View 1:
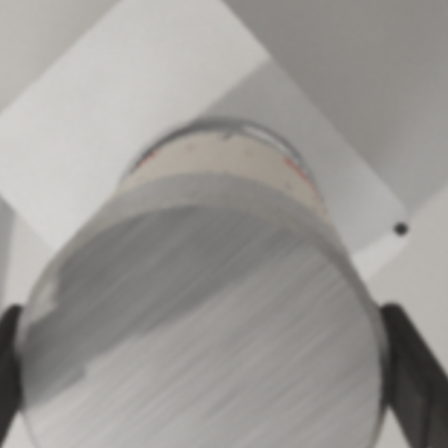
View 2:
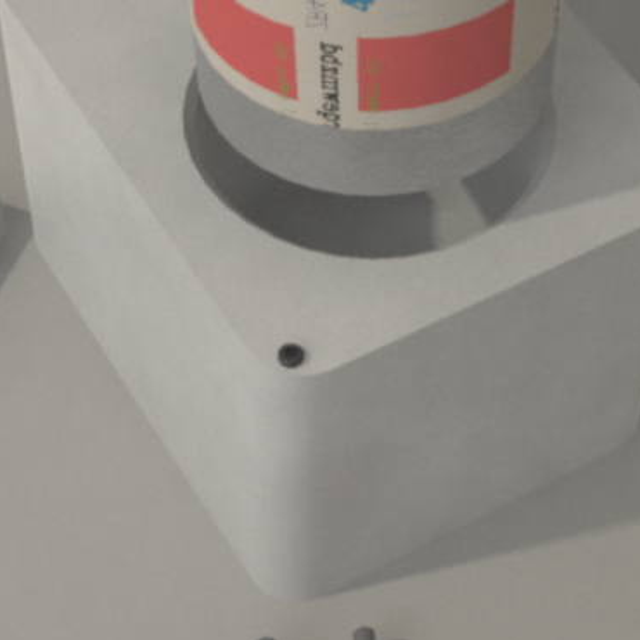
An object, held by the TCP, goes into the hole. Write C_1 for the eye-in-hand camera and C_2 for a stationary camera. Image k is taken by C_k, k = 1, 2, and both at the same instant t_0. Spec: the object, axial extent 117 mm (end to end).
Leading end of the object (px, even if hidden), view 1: (219, 230)
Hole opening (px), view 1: (217, 222)
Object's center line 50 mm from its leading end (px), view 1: (213, 273)
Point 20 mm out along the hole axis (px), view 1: (218, 236)
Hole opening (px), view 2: (369, 114)
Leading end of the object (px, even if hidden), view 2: (375, 70)
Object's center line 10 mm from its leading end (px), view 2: (374, 28)
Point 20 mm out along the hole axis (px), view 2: (375, 33)
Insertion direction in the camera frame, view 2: [-0.03, 0.55, 0.84]
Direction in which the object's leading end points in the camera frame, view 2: [0.03, 0.56, 0.83]
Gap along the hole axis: 11.2 mm
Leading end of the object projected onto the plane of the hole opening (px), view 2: (372, 114)
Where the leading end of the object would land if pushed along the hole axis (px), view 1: (218, 222)
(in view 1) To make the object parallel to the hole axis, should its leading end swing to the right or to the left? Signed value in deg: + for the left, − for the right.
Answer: 3
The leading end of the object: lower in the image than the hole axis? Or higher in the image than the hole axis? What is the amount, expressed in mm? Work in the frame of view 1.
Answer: Lower, 0.1 mm
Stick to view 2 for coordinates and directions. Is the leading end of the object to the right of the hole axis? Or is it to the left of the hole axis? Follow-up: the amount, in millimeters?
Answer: Right, 0.4 mm
